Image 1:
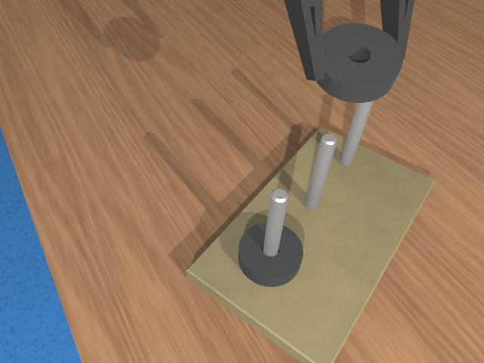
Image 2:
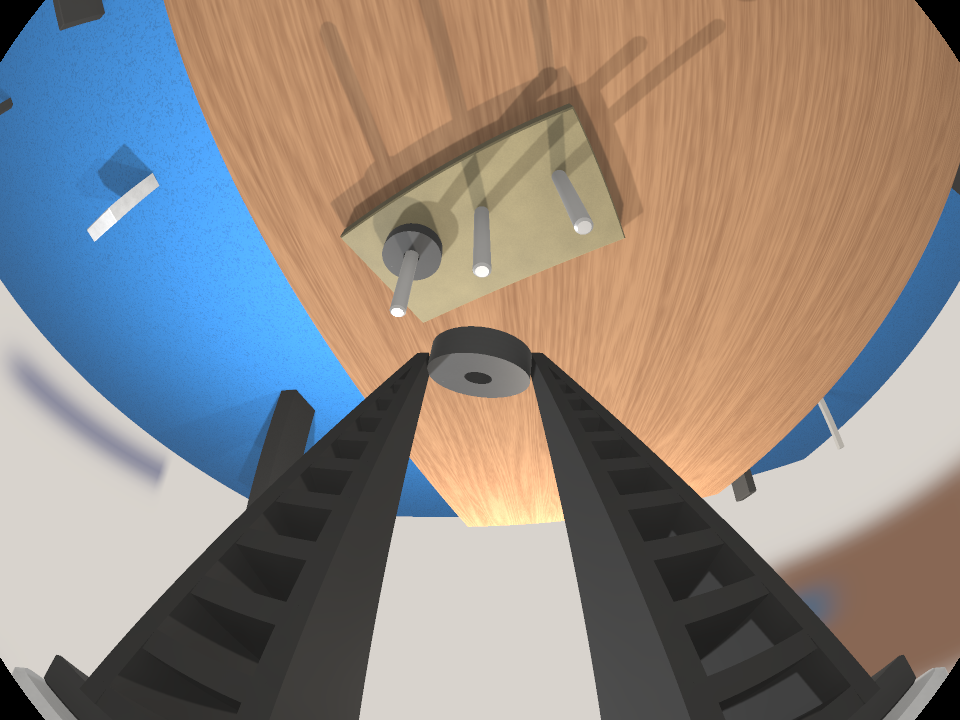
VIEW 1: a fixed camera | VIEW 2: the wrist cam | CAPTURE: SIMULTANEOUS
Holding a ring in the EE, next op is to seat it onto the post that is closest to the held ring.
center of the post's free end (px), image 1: [329, 137]
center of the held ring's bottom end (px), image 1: [353, 70]
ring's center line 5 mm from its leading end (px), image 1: [356, 62]
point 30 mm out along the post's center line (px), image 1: [342, 90]
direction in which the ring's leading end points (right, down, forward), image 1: [0.01, 0.45, 0.89]
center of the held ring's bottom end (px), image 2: [481, 353]
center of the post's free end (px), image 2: [482, 271]
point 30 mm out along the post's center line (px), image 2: [482, 319]
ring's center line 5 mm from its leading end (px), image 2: [479, 365]
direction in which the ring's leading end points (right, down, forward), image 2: [0.13, -0.88, 0.45]
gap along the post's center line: 43 mm
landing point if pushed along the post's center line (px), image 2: [481, 278]
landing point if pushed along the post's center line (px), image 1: [333, 142]
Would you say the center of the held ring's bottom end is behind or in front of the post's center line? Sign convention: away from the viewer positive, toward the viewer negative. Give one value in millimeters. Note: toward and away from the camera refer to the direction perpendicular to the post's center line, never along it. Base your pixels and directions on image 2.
4
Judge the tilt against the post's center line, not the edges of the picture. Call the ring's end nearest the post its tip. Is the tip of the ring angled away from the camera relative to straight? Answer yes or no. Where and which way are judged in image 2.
no
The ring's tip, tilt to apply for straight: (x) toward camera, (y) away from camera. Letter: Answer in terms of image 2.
y
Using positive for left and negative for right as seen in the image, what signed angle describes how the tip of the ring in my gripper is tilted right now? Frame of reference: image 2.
-8°
